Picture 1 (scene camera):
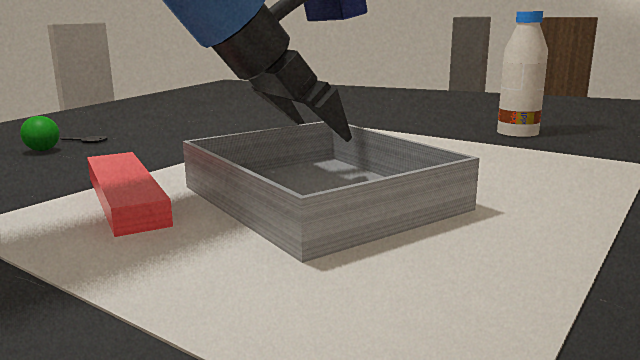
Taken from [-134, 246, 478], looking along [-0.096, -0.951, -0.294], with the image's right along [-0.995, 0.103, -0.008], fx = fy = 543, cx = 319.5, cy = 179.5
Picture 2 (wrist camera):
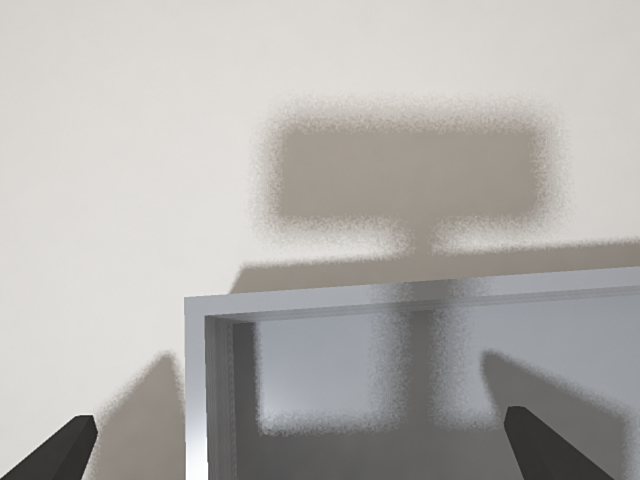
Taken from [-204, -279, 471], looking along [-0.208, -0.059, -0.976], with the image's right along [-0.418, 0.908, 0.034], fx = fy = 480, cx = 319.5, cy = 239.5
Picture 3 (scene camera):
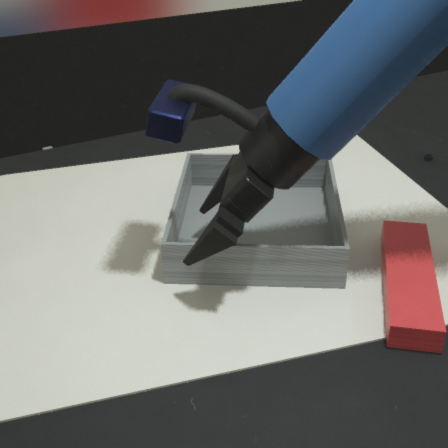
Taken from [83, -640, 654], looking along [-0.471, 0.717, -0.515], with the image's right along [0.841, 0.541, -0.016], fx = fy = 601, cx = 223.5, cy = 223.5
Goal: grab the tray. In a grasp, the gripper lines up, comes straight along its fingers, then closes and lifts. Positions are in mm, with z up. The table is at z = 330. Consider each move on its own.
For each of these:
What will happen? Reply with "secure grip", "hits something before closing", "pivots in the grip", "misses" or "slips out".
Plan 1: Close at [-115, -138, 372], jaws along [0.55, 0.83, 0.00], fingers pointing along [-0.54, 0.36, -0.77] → slips out
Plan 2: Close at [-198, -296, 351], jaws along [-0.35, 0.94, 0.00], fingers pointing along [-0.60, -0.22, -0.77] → secure grip
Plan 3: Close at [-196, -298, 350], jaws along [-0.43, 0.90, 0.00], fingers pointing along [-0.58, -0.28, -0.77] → secure grip
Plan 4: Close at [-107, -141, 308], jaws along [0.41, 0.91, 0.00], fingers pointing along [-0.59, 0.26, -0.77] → hits something before closing
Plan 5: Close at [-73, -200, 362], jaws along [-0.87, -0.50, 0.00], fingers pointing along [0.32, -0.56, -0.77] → secure grip
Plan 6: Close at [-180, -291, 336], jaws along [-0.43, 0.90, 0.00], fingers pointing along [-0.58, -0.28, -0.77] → secure grip
